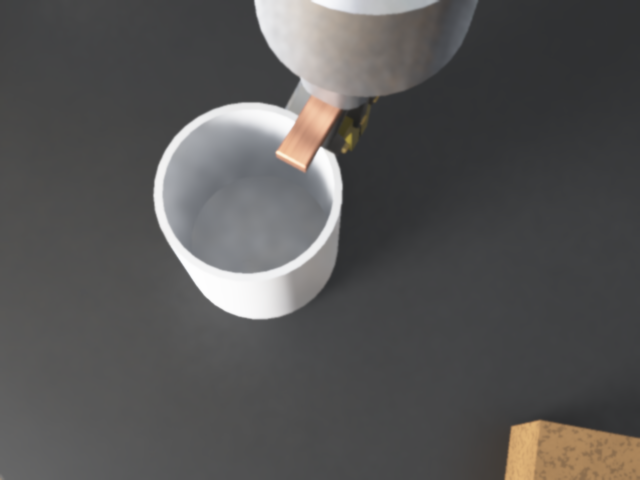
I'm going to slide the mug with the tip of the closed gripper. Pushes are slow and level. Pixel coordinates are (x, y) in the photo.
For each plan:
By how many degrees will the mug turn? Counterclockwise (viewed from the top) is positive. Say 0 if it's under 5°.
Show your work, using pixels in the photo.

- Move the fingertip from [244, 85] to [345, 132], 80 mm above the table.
Center of mass: [262, 213]
Looking along the push, its line passes 45 mm left of the center of mass.
Pushing on the left turns it clockwise.
Answer: -31
